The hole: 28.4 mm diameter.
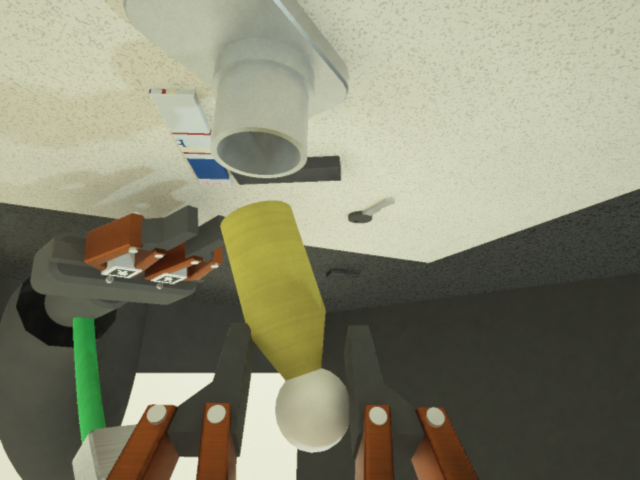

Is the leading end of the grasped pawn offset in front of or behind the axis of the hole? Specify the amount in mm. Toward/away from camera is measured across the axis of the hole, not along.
18 mm behind
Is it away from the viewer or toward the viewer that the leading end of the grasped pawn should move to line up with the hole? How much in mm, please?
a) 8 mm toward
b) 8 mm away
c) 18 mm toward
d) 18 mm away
c
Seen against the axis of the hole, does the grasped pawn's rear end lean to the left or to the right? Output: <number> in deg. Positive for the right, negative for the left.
19
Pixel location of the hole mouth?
(259, 155)
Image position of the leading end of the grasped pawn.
(256, 217)
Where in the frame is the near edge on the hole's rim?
(261, 131)
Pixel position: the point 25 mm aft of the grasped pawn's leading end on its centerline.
(275, 280)
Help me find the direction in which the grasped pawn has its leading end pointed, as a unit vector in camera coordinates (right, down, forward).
[-0.31, -0.90, 0.31]
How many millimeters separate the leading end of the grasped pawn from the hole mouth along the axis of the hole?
16 mm
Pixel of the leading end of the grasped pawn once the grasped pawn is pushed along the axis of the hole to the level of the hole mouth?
(259, 179)
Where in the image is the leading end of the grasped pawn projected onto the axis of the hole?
(256, 197)
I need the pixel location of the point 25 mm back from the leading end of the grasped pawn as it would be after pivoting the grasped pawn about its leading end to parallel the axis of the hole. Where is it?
(251, 284)
